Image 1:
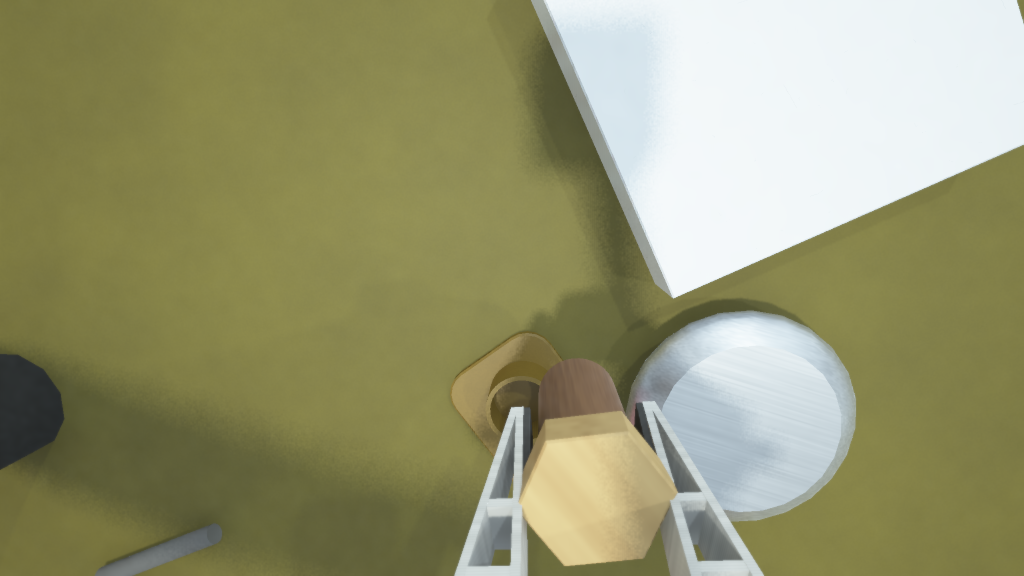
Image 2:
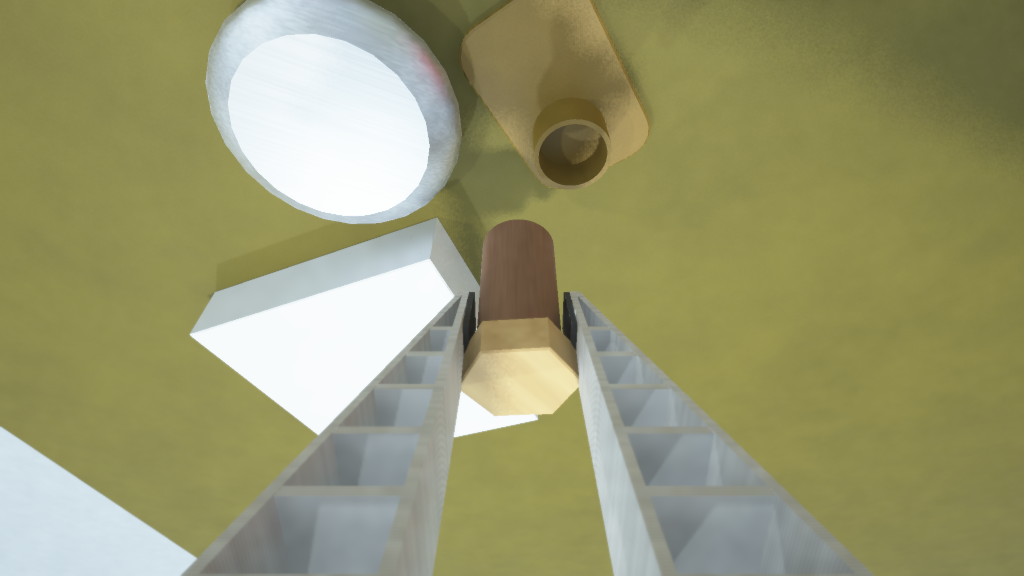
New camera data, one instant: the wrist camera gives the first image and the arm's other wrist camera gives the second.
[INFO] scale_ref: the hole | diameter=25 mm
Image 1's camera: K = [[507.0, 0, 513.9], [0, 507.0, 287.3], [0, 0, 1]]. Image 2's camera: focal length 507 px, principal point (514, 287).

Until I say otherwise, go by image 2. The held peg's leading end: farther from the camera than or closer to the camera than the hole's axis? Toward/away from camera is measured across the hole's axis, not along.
farther

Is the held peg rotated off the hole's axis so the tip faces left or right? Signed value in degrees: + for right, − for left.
0.0

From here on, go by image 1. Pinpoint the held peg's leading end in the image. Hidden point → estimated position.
(576, 392)

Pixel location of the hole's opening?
(522, 410)

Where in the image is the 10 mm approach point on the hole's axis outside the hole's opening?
(521, 422)

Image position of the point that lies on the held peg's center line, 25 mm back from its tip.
(582, 427)

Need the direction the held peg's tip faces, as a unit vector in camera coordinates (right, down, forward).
[0.05, -0.19, 0.98]

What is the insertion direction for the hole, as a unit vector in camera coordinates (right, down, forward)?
[0.05, -0.19, 0.98]

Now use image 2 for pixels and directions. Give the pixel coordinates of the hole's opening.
(572, 156)

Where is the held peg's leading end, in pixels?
(518, 244)

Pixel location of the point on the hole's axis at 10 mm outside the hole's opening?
(575, 170)

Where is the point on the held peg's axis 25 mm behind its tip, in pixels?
(518, 294)

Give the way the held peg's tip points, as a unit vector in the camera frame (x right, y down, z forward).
[0.00, -0.70, 0.72]

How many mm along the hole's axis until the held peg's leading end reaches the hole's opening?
28 mm

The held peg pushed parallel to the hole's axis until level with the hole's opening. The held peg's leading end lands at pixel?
(517, 198)

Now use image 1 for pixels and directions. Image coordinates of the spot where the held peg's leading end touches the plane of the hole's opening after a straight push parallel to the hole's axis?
(571, 363)
